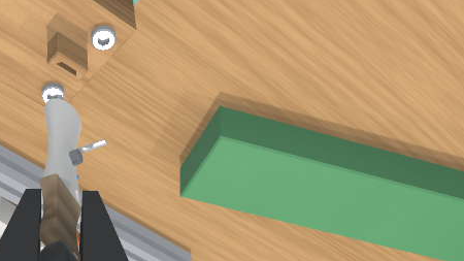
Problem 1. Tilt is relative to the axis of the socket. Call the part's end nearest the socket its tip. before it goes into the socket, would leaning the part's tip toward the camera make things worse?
yes

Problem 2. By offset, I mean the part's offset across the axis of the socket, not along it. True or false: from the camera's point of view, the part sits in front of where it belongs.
True

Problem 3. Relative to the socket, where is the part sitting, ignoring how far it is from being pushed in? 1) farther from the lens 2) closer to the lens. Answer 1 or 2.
2

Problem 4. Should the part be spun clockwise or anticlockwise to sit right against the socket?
anticlockwise

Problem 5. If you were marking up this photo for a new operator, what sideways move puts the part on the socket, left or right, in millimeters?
Right, 1 mm

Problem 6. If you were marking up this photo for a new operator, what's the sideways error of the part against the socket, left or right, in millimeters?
Left, 1 mm

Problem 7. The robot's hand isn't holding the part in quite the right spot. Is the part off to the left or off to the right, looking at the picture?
It's off to the left.
